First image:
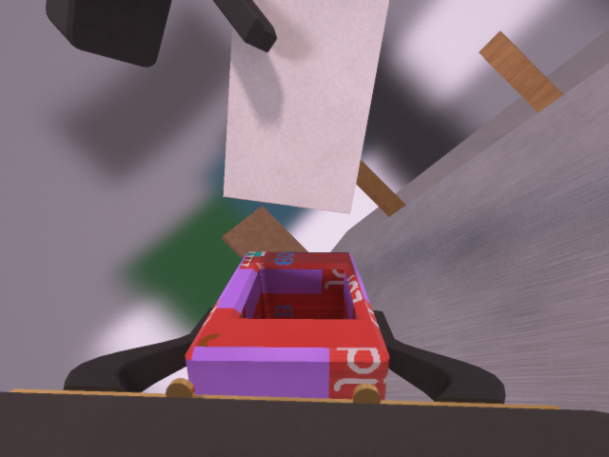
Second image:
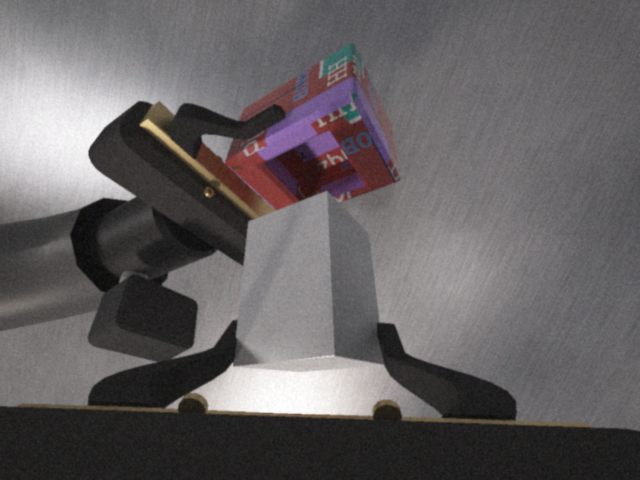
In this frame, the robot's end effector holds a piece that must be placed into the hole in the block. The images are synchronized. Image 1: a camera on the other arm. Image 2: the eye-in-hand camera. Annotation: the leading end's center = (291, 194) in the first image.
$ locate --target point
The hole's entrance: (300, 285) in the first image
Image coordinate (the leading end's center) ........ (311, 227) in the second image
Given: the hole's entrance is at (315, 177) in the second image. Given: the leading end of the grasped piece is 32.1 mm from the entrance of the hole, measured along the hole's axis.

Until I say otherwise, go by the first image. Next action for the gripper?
Swing the piece's back end 8° left, pivoting on its leading end. Move the piece 2.6 mm right and 2.3 mm to the near side. Then guide it straight in.
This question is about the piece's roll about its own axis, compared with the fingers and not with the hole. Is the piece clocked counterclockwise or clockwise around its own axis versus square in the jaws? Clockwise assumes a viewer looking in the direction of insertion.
counterclockwise
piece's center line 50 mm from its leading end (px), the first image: (312, 20)
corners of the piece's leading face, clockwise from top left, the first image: (223, 196), (250, 181), (338, 193), (350, 214)
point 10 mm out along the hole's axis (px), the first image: (300, 259)
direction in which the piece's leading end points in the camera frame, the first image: [-0.14, 0.95, 0.27]
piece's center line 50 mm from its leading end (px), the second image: (313, 363)
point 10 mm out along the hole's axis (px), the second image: (314, 192)
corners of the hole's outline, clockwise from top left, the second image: (261, 165), (329, 133), (365, 188), (305, 210)
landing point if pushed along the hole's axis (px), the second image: (316, 172)
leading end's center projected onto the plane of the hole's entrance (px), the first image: (293, 282)
